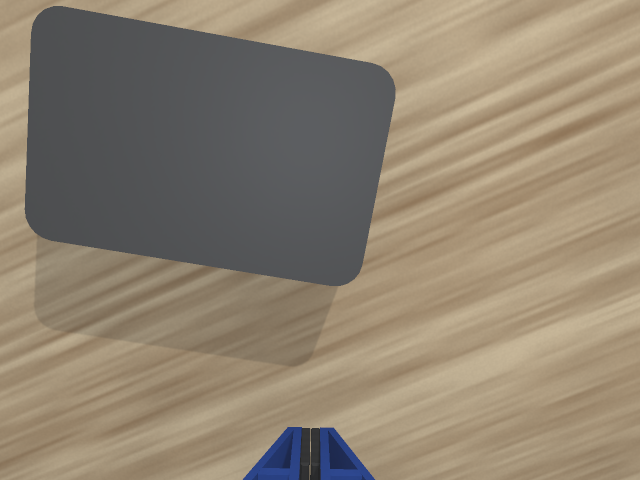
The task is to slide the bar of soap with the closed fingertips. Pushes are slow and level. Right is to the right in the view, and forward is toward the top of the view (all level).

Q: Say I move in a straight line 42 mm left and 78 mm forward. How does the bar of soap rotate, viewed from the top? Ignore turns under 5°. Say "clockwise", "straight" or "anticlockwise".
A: clockwise

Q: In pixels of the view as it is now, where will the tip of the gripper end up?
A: (134, 171)
